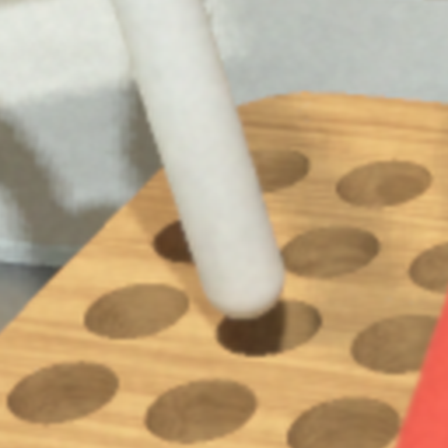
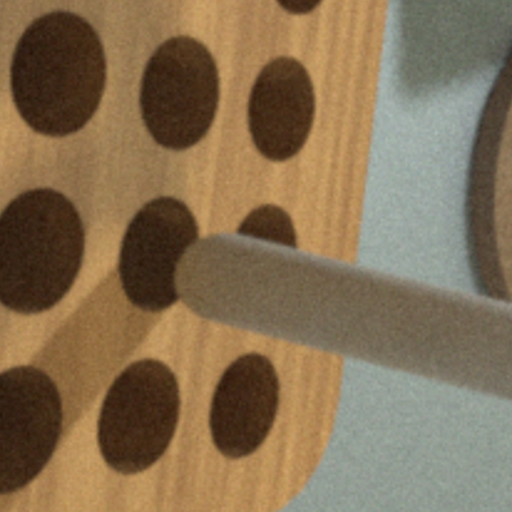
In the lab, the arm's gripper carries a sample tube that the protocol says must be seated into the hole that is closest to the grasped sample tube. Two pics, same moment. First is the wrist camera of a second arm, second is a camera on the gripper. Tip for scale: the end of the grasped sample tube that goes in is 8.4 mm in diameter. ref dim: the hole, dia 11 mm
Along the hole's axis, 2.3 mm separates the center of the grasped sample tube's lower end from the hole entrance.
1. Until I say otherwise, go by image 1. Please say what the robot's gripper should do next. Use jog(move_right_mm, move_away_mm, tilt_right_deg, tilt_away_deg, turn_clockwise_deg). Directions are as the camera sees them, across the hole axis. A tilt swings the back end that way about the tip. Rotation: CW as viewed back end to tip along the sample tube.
jog(1.2, 0.1, 8, 0, 0)
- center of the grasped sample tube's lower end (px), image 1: [254, 310]
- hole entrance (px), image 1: [268, 327]
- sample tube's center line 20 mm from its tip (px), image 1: [202, 145]
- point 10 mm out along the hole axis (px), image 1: [256, 243]
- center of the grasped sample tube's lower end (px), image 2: [185, 267]
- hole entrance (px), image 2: [160, 254]
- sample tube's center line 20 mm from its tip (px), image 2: [376, 317]
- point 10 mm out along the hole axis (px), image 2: [252, 266]
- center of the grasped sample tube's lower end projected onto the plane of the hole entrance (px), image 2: [164, 264]
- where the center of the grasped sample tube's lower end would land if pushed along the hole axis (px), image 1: [257, 329]
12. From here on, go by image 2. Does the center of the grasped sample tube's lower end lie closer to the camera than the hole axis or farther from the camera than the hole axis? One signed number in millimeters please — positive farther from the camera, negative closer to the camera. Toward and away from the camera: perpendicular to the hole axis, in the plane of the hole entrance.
1
